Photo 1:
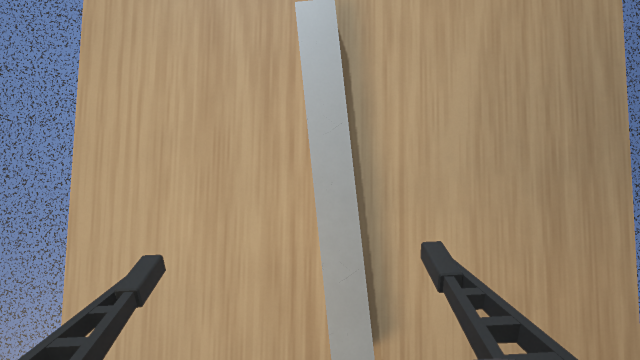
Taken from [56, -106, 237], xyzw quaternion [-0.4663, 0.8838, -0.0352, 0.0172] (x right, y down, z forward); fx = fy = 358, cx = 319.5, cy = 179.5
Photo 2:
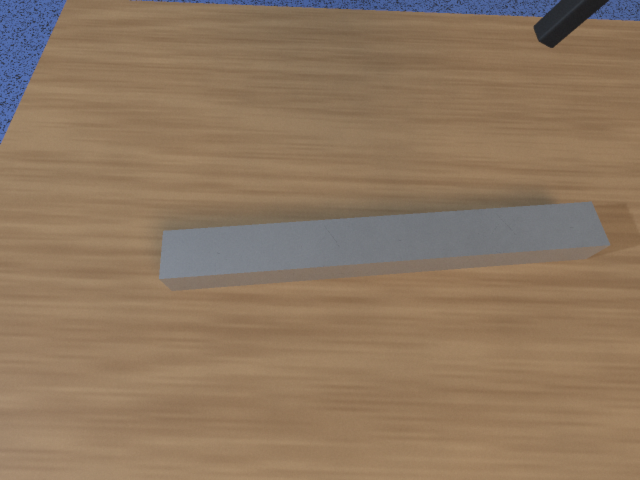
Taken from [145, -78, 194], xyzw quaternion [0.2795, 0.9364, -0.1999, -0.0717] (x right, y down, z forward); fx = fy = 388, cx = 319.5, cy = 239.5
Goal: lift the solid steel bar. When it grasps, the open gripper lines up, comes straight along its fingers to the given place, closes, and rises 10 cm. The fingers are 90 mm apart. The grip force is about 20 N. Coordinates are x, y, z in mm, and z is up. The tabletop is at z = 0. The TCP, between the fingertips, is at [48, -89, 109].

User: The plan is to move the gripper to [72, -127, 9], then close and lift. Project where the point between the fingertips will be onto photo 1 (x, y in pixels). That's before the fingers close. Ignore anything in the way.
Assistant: [333, 169]

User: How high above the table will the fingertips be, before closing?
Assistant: 9 mm

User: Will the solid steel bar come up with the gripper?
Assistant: Yes.

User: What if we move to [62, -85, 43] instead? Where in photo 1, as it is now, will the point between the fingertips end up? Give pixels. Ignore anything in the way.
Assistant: [281, 221]

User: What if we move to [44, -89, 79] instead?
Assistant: [302, 253]
